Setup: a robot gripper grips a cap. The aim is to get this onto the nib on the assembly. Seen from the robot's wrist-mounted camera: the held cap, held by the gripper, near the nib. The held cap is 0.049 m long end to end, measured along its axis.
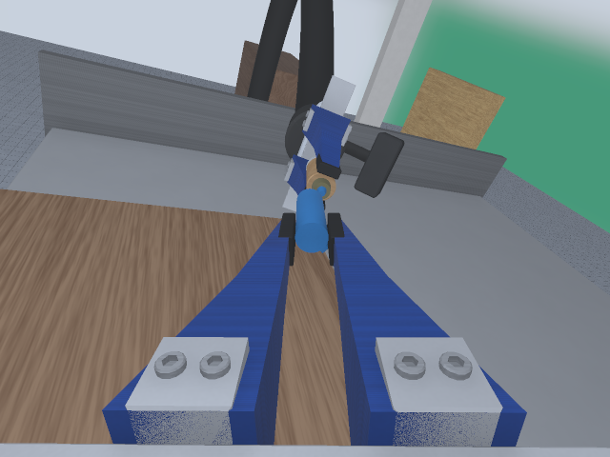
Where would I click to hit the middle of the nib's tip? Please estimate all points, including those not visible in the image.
[322, 193]
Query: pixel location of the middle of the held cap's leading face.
[309, 201]
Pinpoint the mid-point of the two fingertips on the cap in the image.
[311, 225]
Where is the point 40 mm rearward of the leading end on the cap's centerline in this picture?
[311, 229]
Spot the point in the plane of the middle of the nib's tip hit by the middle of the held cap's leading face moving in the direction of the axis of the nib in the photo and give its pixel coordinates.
[309, 200]
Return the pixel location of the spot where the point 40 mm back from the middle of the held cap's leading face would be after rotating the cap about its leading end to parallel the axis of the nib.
[310, 229]
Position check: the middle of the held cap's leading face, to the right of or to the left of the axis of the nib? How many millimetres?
Left, 7.3 mm
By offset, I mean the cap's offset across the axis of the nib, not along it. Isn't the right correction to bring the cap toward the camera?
Yes
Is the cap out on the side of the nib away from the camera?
Yes
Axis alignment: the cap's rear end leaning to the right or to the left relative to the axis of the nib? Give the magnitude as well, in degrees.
Right, 1°
